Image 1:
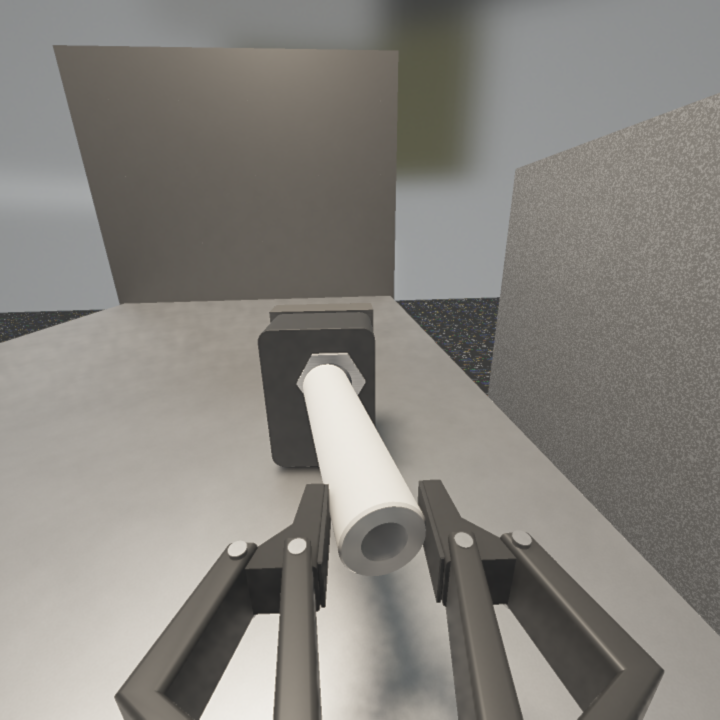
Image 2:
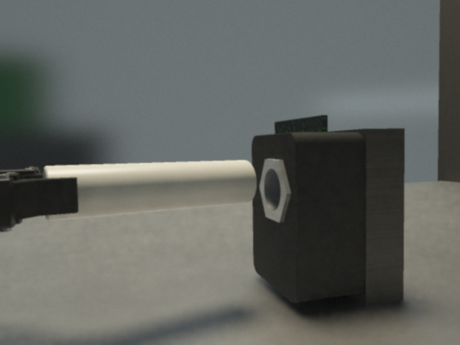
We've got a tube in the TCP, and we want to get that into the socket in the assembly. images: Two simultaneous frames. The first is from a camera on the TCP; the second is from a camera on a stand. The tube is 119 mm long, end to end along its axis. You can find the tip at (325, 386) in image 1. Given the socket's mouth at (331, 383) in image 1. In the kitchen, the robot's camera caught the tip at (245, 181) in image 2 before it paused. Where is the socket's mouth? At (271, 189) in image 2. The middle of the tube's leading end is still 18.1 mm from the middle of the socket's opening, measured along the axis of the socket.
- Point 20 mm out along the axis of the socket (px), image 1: (329, 396)
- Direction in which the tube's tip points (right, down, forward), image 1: [-0.24, -0.32, 0.92]
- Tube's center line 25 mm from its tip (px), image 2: (210, 183)
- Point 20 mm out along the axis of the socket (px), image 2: (243, 191)
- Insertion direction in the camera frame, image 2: [0.95, -0.03, 0.30]
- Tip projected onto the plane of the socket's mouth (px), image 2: (270, 180)
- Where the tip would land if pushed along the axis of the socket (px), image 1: (327, 374)
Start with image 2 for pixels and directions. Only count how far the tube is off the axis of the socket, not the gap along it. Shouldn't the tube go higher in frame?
No
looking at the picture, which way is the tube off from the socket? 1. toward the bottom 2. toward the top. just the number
2
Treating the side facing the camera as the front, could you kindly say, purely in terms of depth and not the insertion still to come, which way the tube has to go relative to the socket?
Toward the front
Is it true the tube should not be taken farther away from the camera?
Yes
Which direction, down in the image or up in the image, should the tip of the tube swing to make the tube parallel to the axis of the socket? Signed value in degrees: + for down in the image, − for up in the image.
+1
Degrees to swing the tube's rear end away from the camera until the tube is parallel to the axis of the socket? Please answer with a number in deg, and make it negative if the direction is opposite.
+12
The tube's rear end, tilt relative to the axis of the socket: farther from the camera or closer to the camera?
Closer
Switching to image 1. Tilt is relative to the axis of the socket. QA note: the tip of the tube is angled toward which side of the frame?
Left
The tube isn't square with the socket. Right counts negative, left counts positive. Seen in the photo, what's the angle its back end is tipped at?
-12°
